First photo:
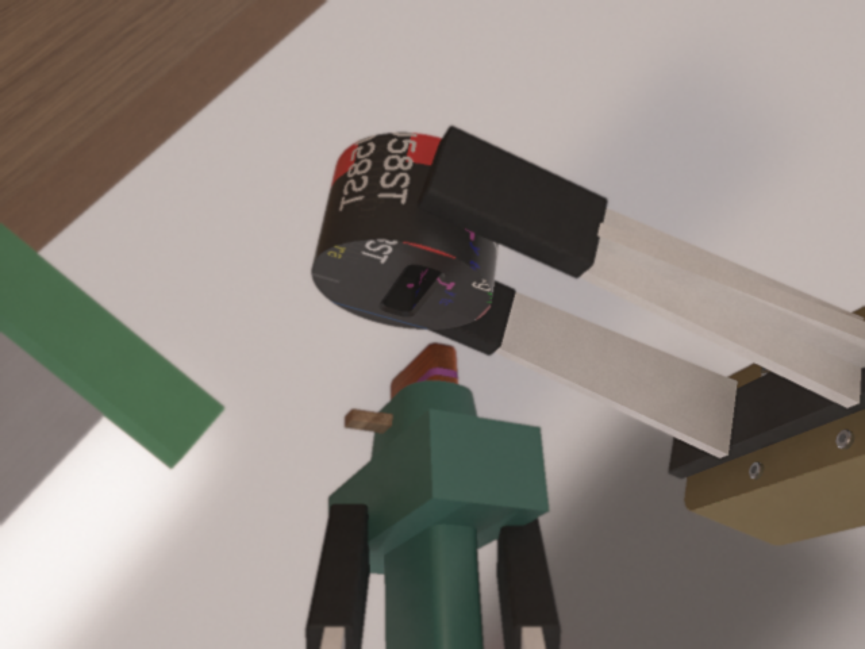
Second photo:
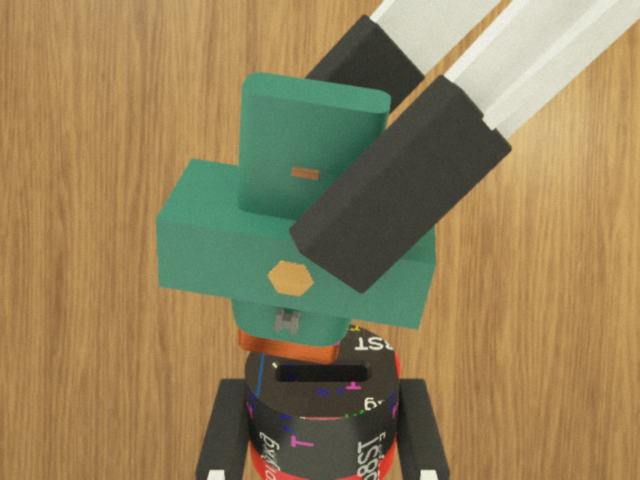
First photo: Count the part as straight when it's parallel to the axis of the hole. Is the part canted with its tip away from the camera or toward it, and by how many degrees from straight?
Tip away from the camera, 4°

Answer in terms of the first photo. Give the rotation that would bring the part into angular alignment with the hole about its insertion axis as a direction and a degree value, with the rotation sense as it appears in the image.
anticlockwise 7 deg

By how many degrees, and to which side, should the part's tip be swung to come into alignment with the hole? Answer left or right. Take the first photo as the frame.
10 degrees, right

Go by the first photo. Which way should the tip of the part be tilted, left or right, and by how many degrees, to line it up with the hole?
Right, 10 degrees

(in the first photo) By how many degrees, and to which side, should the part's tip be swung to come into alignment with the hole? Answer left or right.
10 degrees, right

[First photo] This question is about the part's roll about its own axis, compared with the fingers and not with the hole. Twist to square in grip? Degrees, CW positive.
-26°

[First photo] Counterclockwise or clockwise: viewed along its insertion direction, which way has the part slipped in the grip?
It has slipped clockwise in the grip.

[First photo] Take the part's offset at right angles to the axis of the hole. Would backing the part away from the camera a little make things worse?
Yes

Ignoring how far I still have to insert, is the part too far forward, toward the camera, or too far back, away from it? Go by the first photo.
It's too far back.

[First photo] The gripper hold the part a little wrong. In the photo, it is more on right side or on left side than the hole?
Right side
